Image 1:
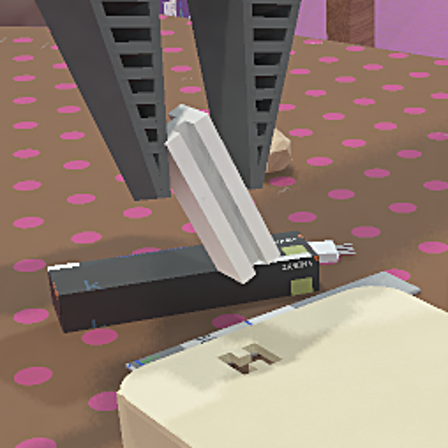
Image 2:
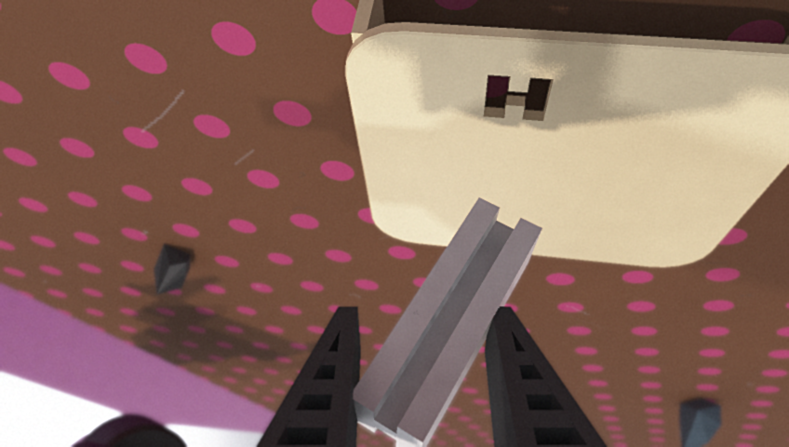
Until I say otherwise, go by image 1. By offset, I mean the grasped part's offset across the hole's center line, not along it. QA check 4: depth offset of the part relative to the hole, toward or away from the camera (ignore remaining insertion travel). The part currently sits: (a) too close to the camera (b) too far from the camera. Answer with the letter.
a

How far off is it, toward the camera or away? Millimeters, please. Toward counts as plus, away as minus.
+3.0 mm

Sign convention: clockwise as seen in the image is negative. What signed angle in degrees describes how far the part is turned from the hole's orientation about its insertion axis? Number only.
-3.2

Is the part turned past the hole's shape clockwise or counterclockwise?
clockwise

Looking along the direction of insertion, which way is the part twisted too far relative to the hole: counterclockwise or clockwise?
clockwise

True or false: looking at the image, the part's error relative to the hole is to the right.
True

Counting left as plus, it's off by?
-1.4 mm

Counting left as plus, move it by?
1.4 mm

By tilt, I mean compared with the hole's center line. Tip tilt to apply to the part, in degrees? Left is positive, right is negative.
+21.4°

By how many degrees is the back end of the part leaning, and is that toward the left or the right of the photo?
21.4°, toward the left.

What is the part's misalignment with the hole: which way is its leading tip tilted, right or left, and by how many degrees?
Right, 21.4 degrees

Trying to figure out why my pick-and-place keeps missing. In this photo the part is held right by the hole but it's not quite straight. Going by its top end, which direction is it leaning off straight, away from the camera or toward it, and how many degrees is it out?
Toward the camera, 9.1°

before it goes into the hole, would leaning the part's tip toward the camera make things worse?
no
